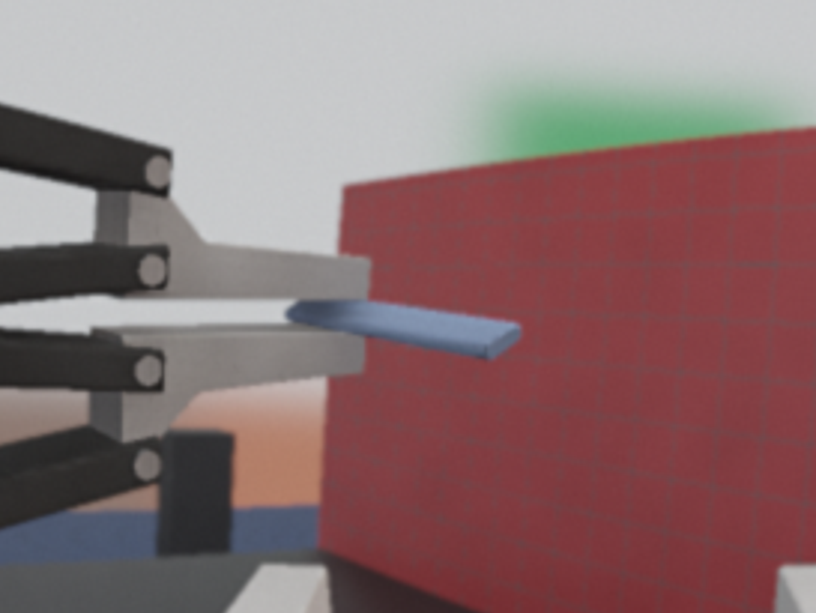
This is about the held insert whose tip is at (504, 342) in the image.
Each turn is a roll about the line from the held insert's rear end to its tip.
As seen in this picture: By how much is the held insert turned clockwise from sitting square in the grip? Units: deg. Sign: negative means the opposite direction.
-28

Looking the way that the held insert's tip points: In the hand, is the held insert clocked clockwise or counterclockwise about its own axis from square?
Clockwise

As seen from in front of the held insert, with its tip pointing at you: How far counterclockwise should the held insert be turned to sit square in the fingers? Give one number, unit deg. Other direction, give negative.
-28
